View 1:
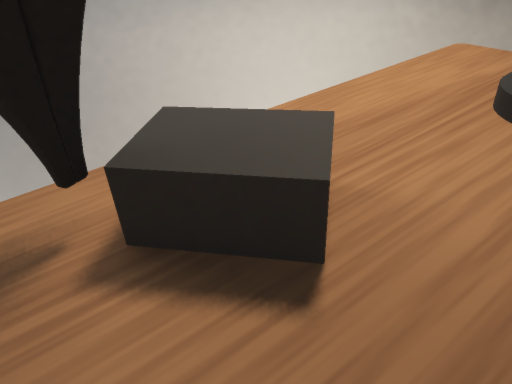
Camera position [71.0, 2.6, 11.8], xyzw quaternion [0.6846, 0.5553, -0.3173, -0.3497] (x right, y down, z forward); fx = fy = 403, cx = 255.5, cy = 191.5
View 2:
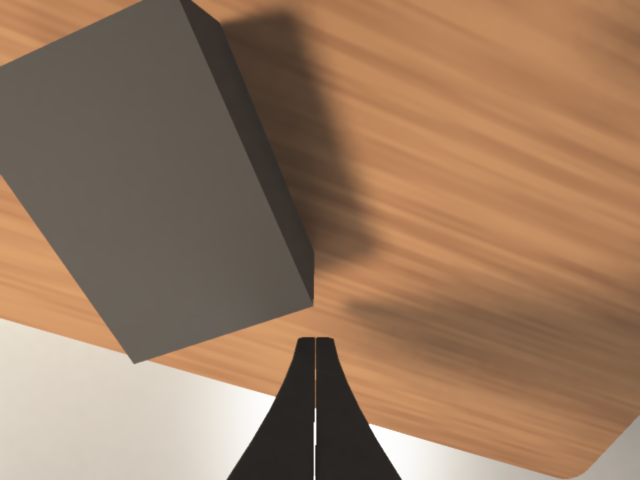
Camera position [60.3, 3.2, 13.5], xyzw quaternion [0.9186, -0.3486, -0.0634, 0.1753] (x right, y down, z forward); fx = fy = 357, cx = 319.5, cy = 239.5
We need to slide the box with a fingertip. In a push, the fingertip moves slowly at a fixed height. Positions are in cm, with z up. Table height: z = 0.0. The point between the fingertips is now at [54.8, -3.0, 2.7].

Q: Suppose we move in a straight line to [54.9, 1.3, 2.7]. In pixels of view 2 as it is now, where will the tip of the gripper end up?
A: [232, 260]

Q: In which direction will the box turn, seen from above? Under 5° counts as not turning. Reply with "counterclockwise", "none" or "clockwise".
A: none
